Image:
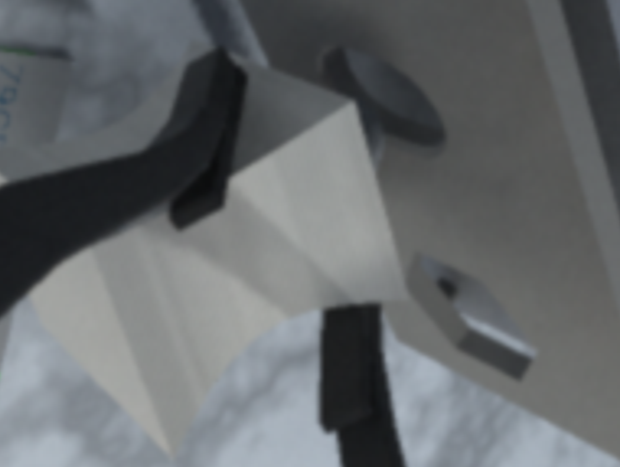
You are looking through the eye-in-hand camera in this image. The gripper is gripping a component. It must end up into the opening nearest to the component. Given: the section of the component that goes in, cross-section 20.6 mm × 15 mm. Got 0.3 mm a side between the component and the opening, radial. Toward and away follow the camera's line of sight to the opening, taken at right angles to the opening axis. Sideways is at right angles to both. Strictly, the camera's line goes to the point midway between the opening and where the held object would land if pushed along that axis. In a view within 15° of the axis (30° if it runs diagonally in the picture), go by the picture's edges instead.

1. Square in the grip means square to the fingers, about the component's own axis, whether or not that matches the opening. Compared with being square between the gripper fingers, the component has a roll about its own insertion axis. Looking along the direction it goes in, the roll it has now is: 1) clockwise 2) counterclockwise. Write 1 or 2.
1
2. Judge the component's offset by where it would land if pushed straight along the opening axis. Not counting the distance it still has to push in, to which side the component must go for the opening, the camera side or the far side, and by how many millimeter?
To the camera side, 2.0 mm.
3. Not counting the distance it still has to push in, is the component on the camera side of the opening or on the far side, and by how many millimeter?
On the far side, 2.0 mm.
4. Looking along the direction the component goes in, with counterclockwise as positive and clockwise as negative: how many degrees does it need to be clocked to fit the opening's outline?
-6°
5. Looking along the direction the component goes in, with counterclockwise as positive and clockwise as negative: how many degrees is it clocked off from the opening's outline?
6°
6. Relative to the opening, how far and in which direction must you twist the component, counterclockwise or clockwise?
Twist it 6° clockwise.
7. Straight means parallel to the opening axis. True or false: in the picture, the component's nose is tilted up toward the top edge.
False
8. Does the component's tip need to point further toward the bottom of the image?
No
